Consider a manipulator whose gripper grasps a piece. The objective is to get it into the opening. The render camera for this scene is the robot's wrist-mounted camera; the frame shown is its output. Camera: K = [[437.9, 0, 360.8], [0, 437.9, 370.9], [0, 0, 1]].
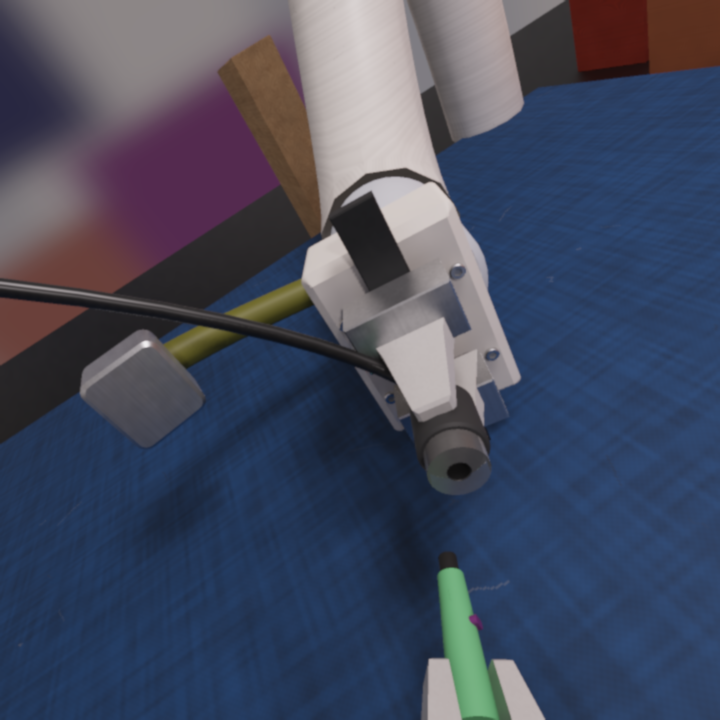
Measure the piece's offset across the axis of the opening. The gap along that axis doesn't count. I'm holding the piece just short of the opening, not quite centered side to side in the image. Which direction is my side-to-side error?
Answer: Leftward.
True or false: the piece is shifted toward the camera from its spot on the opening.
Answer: False
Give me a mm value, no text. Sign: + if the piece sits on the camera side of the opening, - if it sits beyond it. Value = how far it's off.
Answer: -26
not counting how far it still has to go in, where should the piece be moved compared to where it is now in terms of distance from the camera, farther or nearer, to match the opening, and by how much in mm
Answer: nearer, 26 mm
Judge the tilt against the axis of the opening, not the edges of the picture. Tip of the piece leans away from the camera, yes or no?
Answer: No
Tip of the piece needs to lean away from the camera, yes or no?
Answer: Yes
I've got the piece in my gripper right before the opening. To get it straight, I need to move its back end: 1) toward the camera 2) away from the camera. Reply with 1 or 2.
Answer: 1
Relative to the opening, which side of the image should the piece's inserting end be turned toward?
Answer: Left
